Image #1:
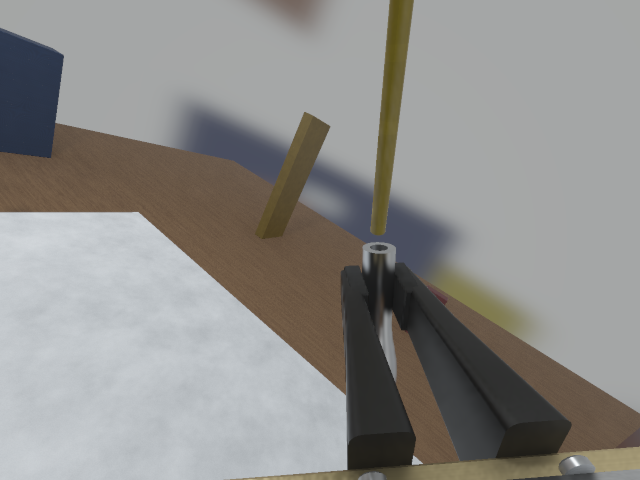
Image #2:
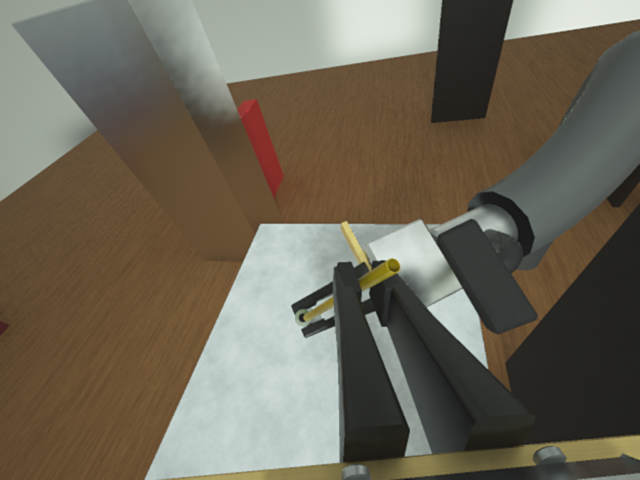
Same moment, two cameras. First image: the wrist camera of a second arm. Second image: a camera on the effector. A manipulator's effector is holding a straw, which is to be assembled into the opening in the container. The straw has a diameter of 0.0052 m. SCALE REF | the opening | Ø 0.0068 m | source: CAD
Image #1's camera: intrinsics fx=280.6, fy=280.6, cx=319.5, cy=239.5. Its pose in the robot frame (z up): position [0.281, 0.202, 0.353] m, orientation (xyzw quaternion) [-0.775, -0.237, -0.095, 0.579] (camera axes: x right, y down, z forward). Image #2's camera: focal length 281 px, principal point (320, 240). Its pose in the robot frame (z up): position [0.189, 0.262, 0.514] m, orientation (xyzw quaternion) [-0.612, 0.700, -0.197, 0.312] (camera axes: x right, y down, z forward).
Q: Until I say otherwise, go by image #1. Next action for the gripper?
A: Tilt the straw's tail end 3 degrees left and 20 degrees away from the camera, pivoting on its leading end. Move the straw 0.7 mm right and 3.7 mm away from the camera. Then slide it straight in.
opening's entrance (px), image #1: (379, 247)
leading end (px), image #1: (377, 230)
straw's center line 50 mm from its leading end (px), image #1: (394, 66)
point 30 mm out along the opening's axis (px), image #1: (382, 165)
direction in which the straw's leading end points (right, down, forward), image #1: [0.04, 0.78, 0.62]
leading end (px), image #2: (307, 317)
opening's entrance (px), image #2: (303, 317)
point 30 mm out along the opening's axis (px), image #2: (297, 317)
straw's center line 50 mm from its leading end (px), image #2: (327, 305)
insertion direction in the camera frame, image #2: [0.05, 0.28, 0.96]
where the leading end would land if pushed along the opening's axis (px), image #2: (308, 317)
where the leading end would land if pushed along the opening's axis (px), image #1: (377, 251)

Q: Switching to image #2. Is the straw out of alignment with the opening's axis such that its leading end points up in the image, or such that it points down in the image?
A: down

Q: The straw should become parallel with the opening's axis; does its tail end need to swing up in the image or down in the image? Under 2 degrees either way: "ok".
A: down
